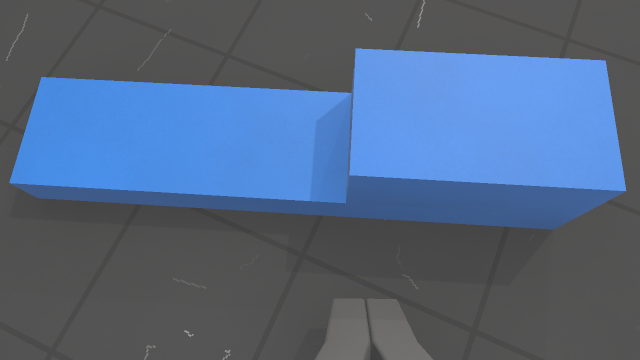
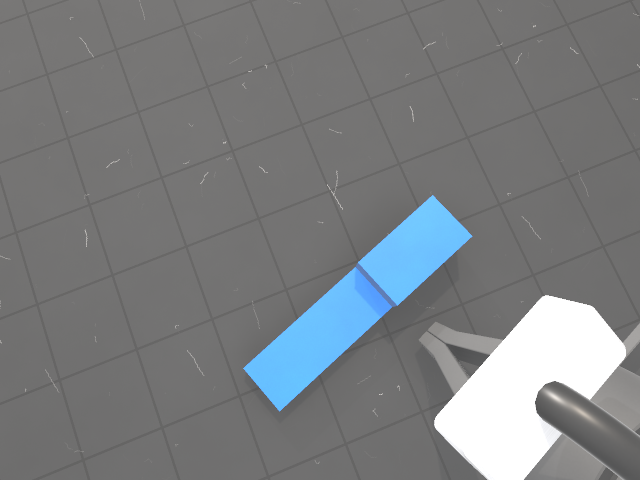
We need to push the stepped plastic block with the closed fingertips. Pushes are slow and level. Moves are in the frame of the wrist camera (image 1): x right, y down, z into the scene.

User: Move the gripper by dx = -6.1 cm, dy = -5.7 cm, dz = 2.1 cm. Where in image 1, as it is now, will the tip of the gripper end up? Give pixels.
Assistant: (164, 127)

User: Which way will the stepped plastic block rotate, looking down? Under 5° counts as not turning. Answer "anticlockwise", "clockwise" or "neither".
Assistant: clockwise
